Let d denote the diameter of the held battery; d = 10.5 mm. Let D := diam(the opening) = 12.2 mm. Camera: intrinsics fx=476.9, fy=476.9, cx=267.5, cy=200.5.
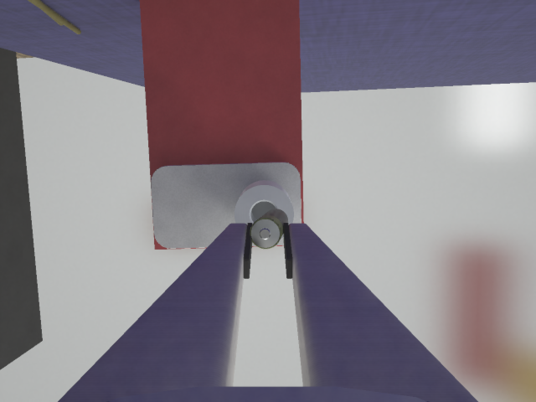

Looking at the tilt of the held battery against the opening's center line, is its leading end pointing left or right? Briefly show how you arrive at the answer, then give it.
Leading end at x=275, y=221
30 mm back along its center line: x=269, y=228
If it were straight, that would be at x=277, y=234
The difference has a component of 8.0 px left
At about 2.79 px/mm, that's 8.0 / 2.79 = 2.9 mm
Its rear end leans asin(2.9 / 30) = 6° that way, so its leading end points right
Final answer: right

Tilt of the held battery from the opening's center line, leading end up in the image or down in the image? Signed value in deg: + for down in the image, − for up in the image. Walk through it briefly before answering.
Leading end at x=275, y=221
30 mm back along its center line: x=269, y=228
If it were straight, that would be at x=277, y=234
The difference has a component of 5.9 px up in the image
At about 2.75 px/mm, that's 5.9 / 2.75 = 2.1 mm
Its rear end leans asin(2.1 / 30) = 4° that way, so its leading end points down in the image
Final answer: 4

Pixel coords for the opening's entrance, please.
x=264, y=214

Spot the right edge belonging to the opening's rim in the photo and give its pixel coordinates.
x=277, y=214

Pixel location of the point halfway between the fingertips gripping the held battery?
x=268, y=230

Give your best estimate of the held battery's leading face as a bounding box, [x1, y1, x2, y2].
[264, 209, 287, 232]

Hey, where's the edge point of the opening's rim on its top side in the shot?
x=264, y=201

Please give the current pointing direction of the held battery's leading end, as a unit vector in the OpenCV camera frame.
[0.10, -0.05, 0.99]

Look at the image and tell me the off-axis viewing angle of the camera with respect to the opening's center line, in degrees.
9

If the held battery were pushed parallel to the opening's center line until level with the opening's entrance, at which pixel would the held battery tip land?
x=275, y=214
